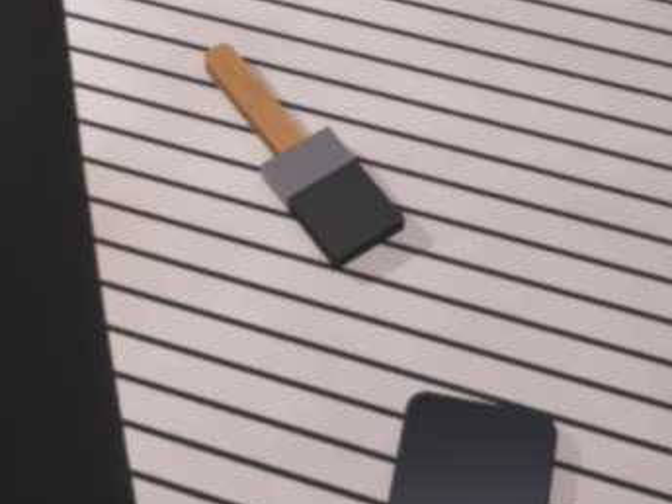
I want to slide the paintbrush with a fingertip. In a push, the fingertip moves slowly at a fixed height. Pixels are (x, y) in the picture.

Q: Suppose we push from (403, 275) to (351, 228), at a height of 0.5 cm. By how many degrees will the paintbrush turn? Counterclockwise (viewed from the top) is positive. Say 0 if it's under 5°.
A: 0
